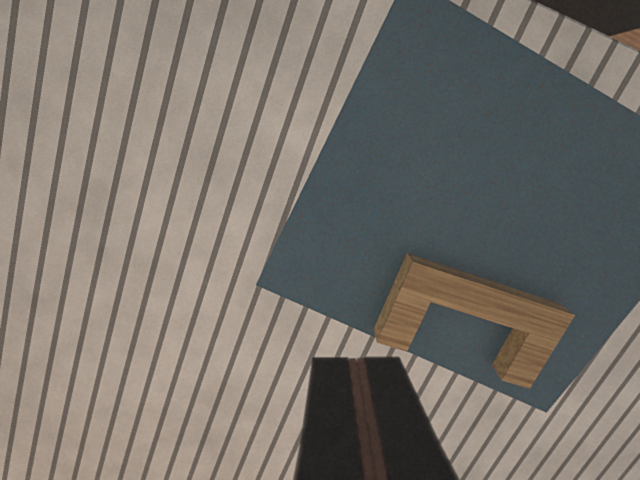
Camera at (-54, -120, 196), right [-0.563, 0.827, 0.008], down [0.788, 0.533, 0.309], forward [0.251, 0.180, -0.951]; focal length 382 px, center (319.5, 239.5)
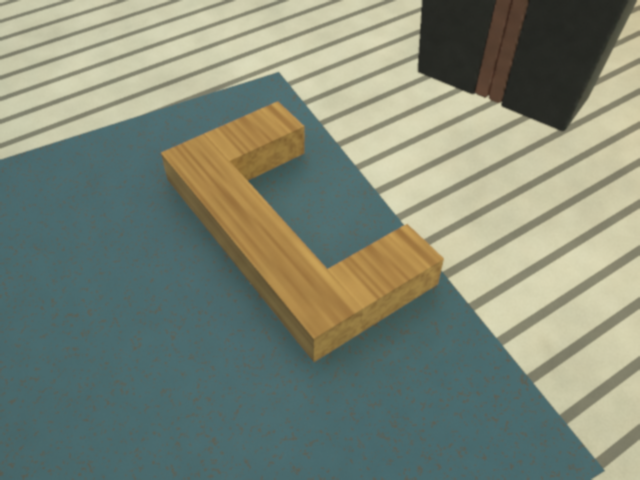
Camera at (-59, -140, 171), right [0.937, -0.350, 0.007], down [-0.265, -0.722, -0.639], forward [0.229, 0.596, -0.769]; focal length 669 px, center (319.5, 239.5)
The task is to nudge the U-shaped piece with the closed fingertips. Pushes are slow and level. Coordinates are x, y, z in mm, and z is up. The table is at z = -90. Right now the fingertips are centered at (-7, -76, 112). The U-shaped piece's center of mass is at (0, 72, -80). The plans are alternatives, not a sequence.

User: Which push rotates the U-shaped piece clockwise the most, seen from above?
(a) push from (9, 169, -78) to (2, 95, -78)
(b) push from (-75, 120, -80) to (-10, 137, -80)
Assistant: (b)
